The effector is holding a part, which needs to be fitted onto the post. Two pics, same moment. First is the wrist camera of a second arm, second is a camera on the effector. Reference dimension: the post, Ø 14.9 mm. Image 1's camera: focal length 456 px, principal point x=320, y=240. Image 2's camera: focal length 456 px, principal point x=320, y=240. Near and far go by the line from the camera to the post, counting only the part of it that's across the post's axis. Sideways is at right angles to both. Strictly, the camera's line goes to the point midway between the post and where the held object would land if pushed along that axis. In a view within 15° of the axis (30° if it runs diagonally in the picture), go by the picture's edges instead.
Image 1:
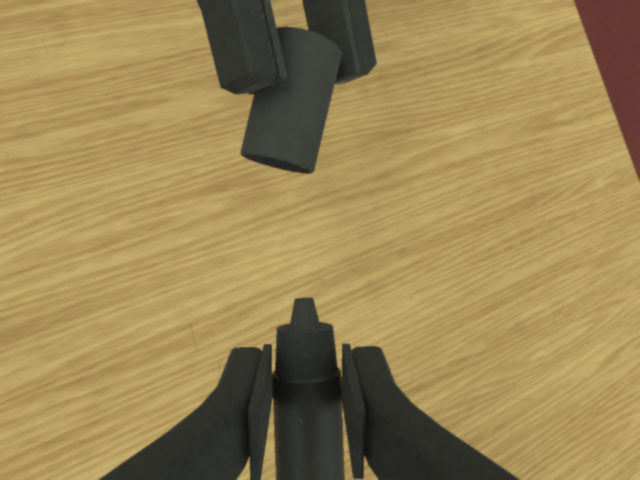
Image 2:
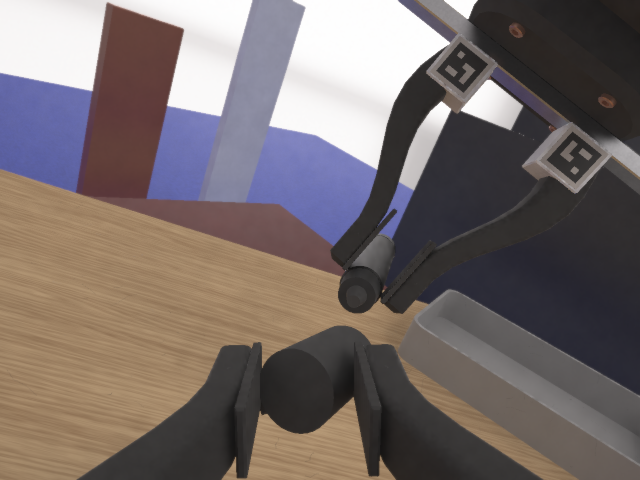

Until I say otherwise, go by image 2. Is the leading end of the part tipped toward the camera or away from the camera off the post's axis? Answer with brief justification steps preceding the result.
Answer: Leading end at x=344, y=358
20 mm back along its center line: x=312, y=379
If it were straight, that would be at x=328, y=396
The difference has a component of 6.7 px toward the camera
At about 3.86 px/mm, that's 6.7 / 3.86 = 1.7 mm
Its tail end leans asin(1.7 / 20) = 5° that way, so its leading end points away from the camera
Final answer: Away
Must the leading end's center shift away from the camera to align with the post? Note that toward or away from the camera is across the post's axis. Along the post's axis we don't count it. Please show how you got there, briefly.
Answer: Image 2: leading end at x=344, y=358, post at x=353, y=301
Image 1: leading end at x=277, y=164, post at x=303, y=298
Let g be the gap along the axis, d the offset away from image 2's camera, and s the offset to the right in image 2
s ≈ 4.3 mm
In image 2 it looks 14.8 mm out along the axis: 0.35 g + 0.94 d - 0.04 s = 14.8
In image 1 it looks 32.3 mm out along the axis: 0.99 g + 0.13 d - 0.04 s = 32.3
Solving: g = 32.3 mm, d = 3.9 mm
Final answer: No
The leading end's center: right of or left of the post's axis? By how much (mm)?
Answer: 4.3 mm right
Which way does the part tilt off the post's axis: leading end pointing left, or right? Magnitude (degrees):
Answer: 14° right
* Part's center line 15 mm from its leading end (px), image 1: x=291, y=103
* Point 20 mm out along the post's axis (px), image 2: x=342, y=323
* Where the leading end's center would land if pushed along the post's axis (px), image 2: x=360, y=316
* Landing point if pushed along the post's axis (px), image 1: x=281, y=298
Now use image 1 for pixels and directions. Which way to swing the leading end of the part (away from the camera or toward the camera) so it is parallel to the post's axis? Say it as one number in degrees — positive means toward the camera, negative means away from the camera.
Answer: 1
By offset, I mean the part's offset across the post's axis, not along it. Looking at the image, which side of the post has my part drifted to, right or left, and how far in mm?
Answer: Left, 5.2 mm
